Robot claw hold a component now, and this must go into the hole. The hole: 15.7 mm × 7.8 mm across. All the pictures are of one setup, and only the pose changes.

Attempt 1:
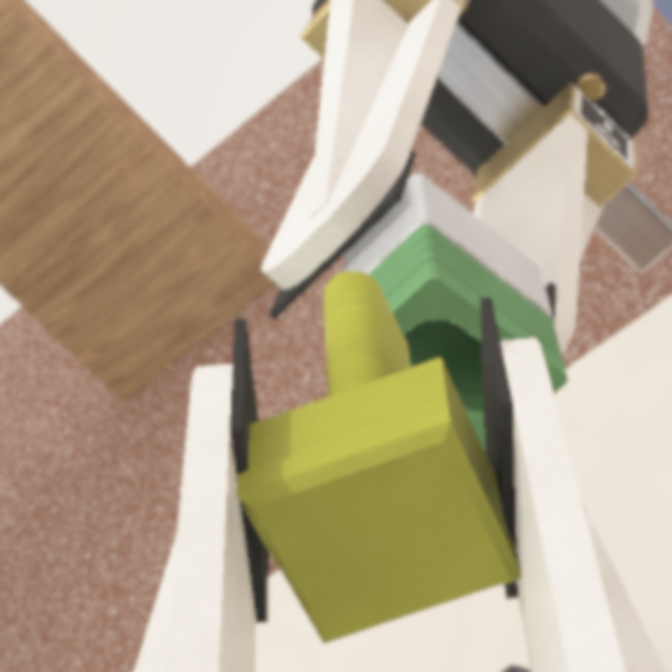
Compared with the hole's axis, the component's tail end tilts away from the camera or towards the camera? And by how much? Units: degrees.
0°
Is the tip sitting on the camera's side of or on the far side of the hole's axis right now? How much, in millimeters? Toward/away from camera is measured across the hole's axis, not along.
camera's side, 13.4 mm
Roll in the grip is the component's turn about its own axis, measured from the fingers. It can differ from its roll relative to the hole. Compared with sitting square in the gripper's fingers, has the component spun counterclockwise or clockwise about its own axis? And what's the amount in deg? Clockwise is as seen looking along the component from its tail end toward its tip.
counterclockwise, 18°
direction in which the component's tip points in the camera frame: [-0.09, -0.49, 0.87]

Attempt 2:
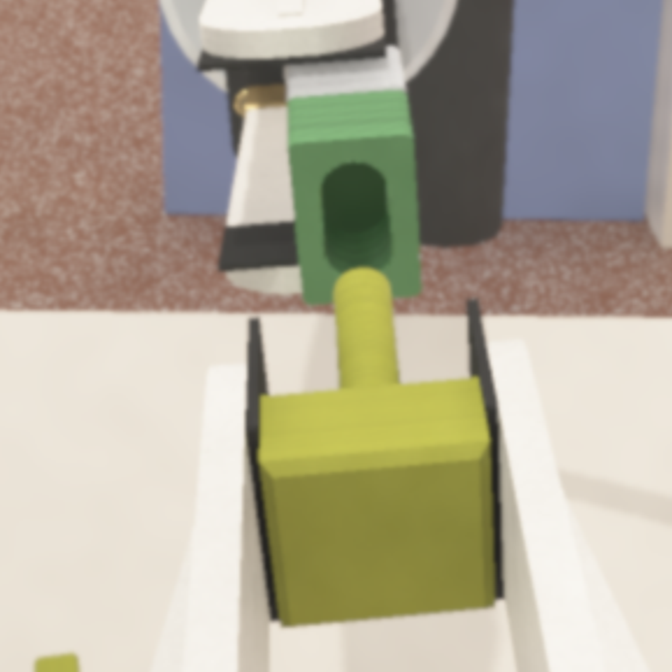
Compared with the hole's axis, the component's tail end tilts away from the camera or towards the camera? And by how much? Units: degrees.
0°
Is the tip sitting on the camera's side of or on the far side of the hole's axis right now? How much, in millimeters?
0.0 mm
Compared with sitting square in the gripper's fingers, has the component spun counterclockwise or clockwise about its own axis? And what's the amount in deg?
0°
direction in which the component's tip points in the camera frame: [-0.09, -0.49, 0.87]

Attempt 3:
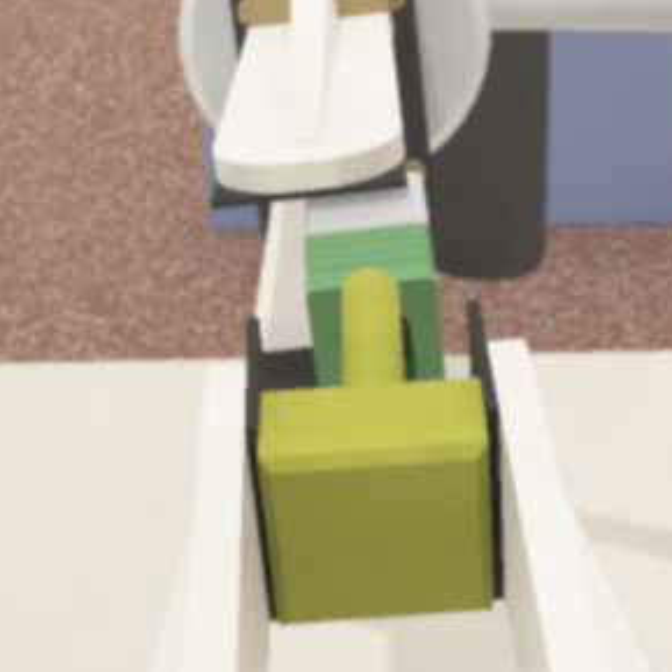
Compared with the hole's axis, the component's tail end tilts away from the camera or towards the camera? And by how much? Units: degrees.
0°
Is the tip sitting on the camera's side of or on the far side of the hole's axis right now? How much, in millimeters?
camera's side, 9.8 mm
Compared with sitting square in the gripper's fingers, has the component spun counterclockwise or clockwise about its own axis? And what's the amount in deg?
0°
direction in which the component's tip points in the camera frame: [-0.06, -0.49, 0.87]

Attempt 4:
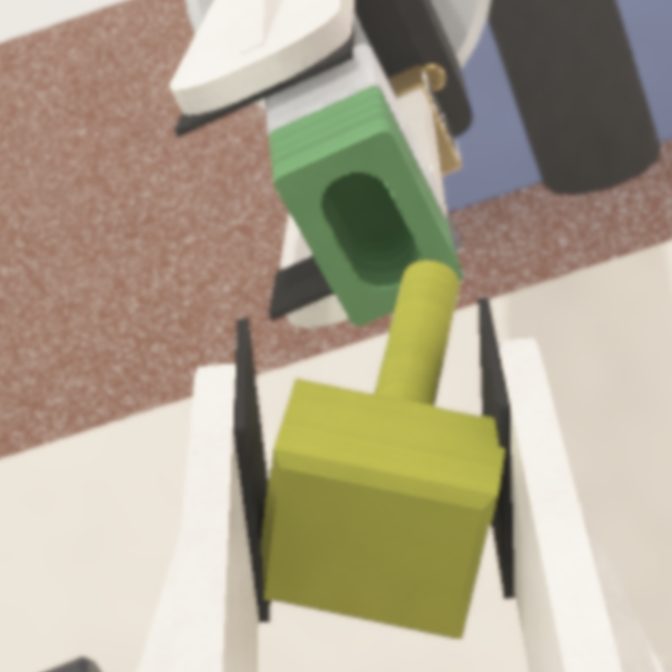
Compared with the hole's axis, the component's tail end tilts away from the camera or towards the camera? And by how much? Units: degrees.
away, 4°
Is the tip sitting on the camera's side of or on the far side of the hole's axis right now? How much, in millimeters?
far side, 1.7 mm
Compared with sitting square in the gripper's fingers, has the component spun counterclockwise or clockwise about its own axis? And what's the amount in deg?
clockwise, 10°
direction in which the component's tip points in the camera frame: [0.14, -0.57, 0.81]

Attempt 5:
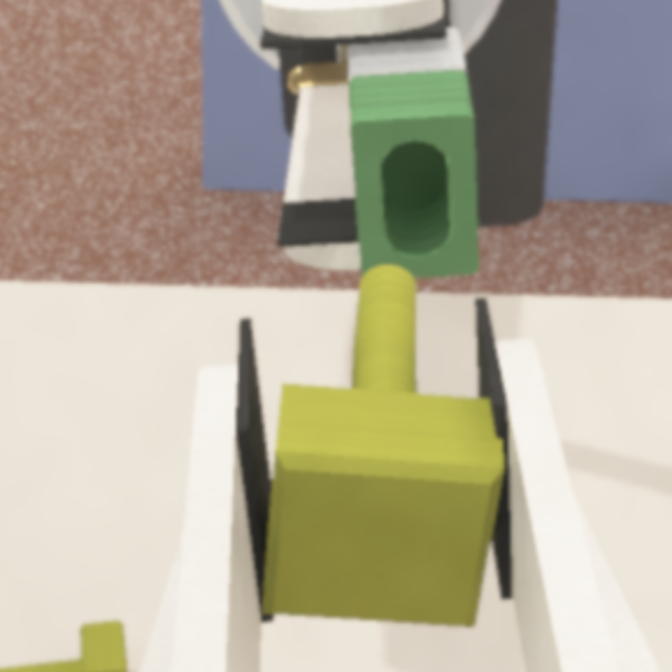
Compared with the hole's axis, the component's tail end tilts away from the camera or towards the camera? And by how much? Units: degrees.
away, 1°
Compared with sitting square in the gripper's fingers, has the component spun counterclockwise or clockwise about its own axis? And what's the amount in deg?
clockwise, 9°
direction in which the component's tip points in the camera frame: [-0.02, -0.53, 0.85]
